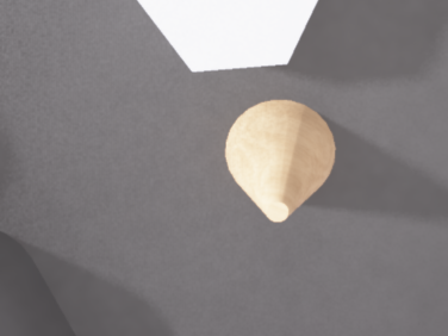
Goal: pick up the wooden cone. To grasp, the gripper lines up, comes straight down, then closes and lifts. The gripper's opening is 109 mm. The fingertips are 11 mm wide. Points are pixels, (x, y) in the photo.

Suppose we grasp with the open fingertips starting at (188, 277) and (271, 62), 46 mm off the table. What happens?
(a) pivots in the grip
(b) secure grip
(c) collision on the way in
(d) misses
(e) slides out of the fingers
d
